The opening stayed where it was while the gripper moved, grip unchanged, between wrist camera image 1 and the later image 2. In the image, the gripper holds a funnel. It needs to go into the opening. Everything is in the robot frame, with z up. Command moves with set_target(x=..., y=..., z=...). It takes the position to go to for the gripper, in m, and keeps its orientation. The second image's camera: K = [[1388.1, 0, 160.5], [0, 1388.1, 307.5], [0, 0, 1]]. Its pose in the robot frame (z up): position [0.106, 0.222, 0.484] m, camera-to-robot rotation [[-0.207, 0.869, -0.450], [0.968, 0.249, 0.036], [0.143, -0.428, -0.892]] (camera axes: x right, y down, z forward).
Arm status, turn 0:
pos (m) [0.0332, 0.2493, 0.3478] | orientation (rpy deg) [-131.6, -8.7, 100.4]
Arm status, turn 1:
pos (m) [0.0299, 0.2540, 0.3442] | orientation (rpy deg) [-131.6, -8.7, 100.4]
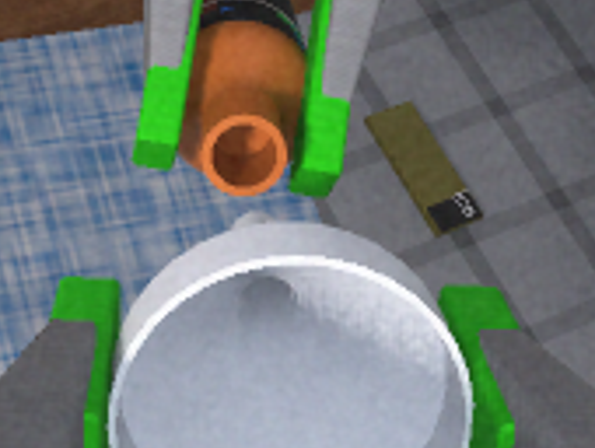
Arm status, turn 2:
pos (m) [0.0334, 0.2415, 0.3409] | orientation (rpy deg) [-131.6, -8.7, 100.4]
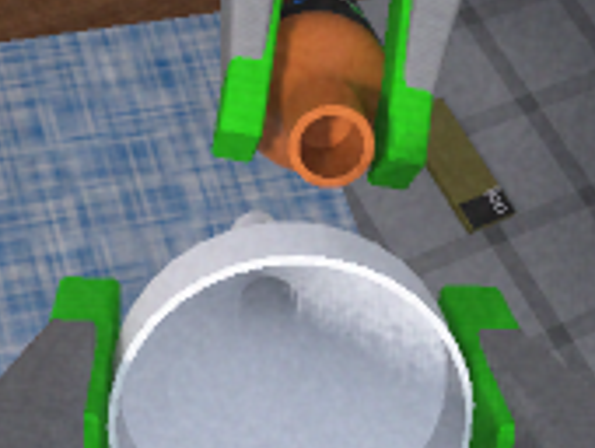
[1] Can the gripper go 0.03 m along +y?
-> set_target(x=0.0334, y=0.2715, z=0.3409)
